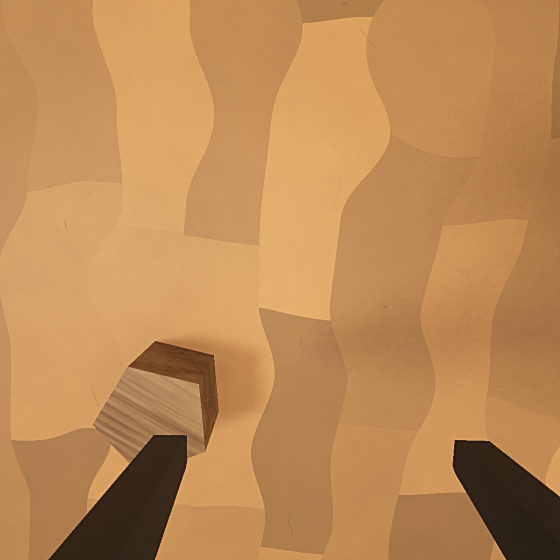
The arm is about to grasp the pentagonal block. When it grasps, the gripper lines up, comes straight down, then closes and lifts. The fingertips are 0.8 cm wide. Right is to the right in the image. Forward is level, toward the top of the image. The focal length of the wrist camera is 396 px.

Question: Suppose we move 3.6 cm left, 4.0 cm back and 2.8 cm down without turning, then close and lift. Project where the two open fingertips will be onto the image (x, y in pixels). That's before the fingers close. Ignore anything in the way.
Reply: (100, 515) and (297, 518)

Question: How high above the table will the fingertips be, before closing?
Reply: 4.1 cm

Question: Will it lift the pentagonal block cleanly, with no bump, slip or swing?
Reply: No.
